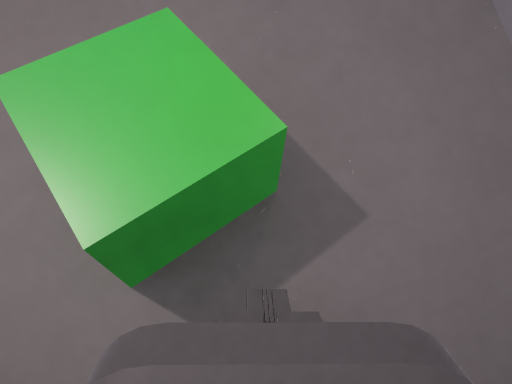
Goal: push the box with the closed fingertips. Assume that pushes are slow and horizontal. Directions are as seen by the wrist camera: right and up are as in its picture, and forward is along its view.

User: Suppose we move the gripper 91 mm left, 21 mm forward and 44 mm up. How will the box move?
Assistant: It slides, and turns clockwise by about 35° (seen from above).
